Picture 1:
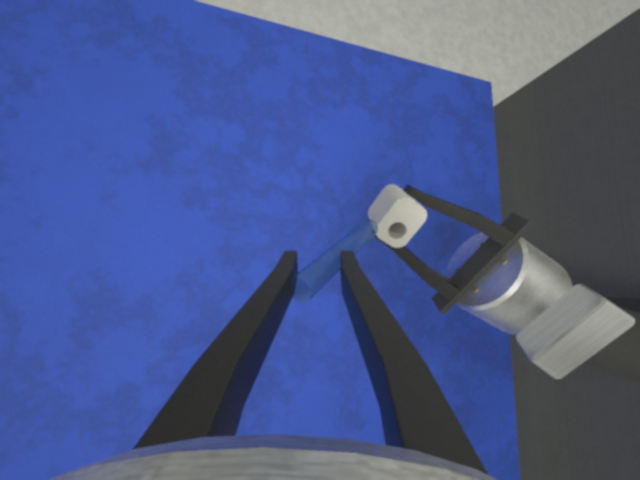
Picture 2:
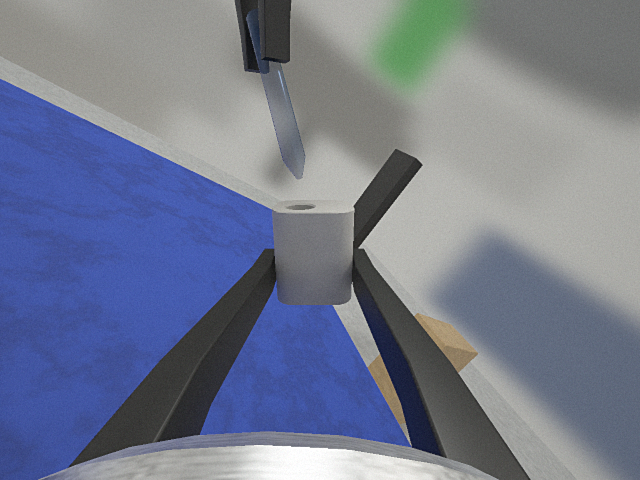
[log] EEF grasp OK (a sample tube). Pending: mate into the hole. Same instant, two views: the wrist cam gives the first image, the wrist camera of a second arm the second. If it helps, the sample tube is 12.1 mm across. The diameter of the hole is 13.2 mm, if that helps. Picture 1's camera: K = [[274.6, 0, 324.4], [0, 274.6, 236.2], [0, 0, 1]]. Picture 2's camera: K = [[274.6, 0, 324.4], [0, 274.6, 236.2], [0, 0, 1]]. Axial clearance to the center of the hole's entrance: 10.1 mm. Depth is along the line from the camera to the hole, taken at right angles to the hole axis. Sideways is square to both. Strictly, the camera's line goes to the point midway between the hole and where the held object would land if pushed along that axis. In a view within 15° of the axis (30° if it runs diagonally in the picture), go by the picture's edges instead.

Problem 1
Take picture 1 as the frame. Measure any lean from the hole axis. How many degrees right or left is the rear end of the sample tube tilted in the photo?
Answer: 24.1° left.
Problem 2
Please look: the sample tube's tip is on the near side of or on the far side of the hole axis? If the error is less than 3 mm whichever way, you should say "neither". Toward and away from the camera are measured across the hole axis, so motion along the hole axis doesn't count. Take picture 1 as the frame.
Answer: near side
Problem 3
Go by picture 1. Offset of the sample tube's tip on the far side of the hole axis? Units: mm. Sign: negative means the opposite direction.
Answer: -18.2
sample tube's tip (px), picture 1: (374, 223)
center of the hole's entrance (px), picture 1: (397, 231)
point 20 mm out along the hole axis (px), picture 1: (404, 242)
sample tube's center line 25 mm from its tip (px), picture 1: (361, 235)
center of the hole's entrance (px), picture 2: (300, 206)
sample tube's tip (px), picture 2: (299, 178)
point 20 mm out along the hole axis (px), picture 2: (298, 160)
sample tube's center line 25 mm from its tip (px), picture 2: (287, 133)
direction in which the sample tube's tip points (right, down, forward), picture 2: [0.26, 0.96, -0.10]
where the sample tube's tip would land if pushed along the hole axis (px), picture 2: (300, 197)
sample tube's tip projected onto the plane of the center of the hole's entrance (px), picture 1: (372, 218)
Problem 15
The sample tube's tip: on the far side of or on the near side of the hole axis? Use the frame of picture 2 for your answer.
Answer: far side
